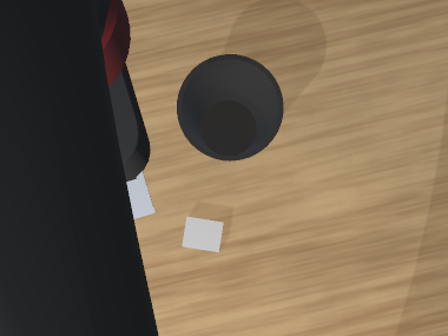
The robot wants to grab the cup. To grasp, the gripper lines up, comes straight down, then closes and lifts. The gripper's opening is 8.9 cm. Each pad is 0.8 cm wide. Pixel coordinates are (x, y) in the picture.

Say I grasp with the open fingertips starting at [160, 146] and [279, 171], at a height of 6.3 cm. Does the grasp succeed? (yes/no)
no
